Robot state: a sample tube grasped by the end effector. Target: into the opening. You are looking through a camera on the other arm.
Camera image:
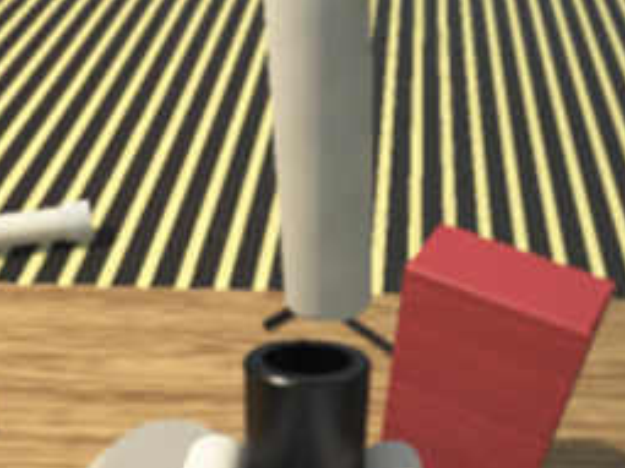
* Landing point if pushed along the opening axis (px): (326, 382)

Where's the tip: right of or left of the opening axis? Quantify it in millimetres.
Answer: 3 mm right

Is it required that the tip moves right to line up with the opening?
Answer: No
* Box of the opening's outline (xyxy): [262, 343, 353, 375]

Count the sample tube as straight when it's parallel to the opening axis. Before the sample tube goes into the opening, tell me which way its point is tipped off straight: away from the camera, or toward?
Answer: Away

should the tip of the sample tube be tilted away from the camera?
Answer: no

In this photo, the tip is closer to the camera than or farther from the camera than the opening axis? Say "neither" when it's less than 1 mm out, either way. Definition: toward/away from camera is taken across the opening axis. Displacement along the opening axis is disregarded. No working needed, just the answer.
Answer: Closer

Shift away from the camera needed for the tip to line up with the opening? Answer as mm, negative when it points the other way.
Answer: 9
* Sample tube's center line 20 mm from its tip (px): (323, 151)

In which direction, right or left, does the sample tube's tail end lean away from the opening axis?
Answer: Left
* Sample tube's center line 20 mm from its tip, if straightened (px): (335, 147)
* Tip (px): (329, 304)
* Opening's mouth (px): (307, 358)
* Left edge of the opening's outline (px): (262, 357)
